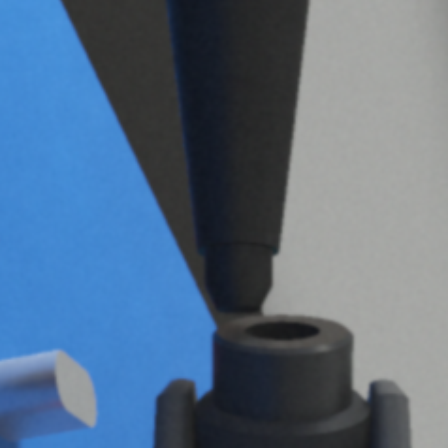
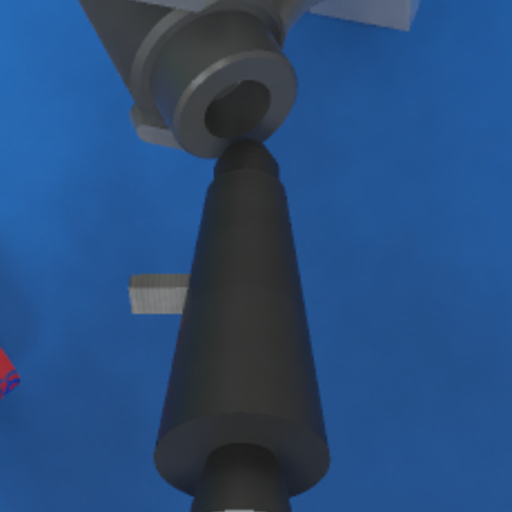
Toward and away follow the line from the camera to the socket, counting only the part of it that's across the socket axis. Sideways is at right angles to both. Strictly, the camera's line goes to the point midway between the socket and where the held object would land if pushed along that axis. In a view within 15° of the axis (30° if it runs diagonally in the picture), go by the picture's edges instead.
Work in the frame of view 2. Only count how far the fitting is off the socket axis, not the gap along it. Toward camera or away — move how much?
3 mm toward the camera.
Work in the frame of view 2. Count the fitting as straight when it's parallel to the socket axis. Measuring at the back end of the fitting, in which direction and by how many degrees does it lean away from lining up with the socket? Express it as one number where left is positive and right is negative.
+23°
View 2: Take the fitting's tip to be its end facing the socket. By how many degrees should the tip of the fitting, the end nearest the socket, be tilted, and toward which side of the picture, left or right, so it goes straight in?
23° to the left
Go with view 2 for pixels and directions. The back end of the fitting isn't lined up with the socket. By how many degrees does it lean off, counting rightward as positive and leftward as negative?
-23°
